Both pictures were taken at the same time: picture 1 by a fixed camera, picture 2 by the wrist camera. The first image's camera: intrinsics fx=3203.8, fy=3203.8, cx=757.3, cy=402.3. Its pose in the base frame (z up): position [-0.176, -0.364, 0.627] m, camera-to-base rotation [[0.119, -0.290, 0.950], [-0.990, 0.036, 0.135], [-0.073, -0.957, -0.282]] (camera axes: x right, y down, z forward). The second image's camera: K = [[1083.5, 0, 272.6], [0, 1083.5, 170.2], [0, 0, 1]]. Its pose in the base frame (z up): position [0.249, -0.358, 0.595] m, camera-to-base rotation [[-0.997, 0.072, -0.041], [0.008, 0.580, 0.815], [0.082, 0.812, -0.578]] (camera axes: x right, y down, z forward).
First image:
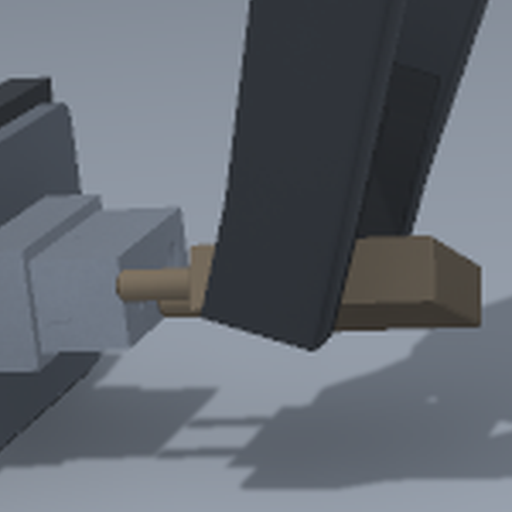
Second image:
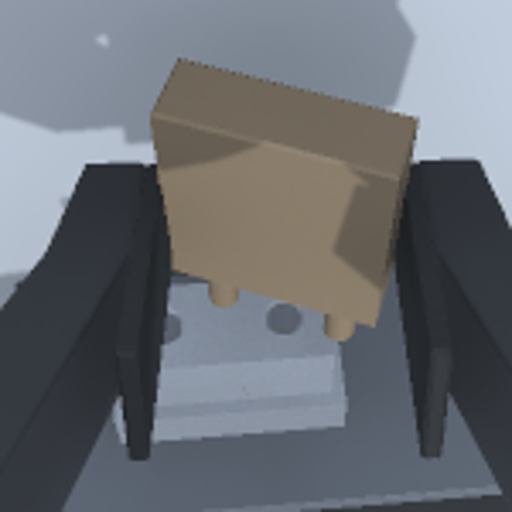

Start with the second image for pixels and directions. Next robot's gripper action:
Twist the gripped panel 23° counterclockwise, as seen from its back end. Move the gripped panel 8.2 mm left and 0.8 mm towards the camera. Then guide it straight in.
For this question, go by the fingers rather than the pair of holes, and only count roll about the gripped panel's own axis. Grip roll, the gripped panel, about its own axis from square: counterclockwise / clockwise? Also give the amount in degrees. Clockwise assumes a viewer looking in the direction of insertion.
clockwise, 18°
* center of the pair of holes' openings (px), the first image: (156, 276)
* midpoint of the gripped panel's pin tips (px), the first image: (140, 294)
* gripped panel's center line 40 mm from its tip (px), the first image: (420, 283)
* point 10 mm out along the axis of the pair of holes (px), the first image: (224, 273)
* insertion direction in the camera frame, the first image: [-0.99, 0.04, 0.13]
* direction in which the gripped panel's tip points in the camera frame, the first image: [-0.99, 0.03, 0.14]
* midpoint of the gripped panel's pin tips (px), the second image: (280, 313)
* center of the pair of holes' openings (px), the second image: (224, 321)
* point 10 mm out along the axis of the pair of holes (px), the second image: (220, 287)
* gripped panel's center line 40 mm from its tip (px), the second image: (283, 145)
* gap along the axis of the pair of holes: 0.2 mm
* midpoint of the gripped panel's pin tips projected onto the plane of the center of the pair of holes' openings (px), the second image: (280, 313)
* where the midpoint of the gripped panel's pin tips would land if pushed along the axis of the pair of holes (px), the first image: (139, 294)
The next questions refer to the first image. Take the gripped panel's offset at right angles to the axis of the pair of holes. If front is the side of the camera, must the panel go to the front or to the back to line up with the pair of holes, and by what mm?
To the back, 7.8 mm.
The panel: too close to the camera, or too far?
Too close
